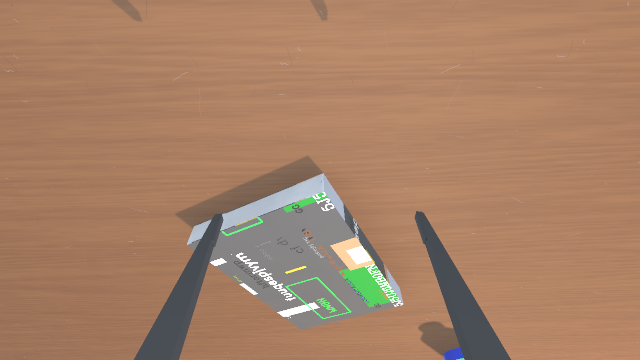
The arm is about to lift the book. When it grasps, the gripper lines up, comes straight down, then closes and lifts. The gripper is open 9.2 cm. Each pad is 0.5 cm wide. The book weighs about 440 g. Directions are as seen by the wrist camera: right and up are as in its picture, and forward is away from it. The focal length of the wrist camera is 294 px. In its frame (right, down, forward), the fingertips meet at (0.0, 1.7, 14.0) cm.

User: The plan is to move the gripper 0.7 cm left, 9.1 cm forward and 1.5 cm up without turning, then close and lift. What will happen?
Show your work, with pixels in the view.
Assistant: Open fingertips: (251, 183) and (368, 182)
Their height above the table: 0.3 cm
Way in: clear.
The fingers overlap it by 1.9 cm from their tips.
They meet a corner or a slope.
That's too steep for friction to hold.
Answer: It slips out as the fingers close.
